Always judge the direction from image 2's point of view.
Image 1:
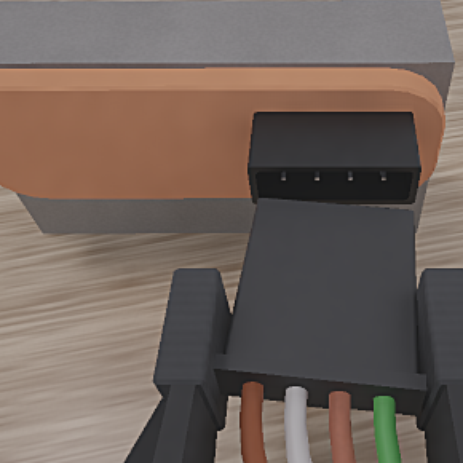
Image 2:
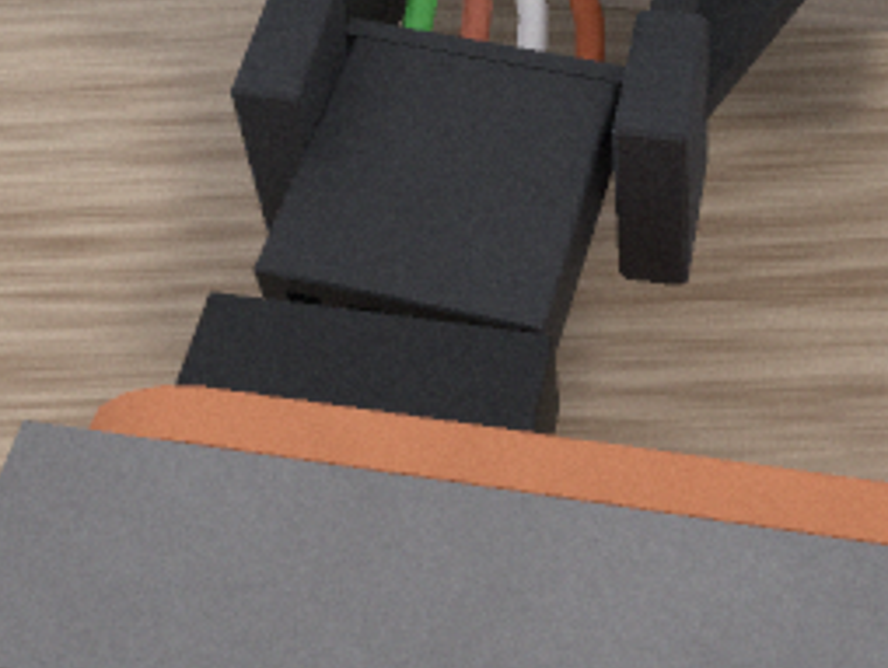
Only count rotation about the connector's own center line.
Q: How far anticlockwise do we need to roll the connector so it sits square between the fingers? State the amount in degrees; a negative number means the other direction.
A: 0
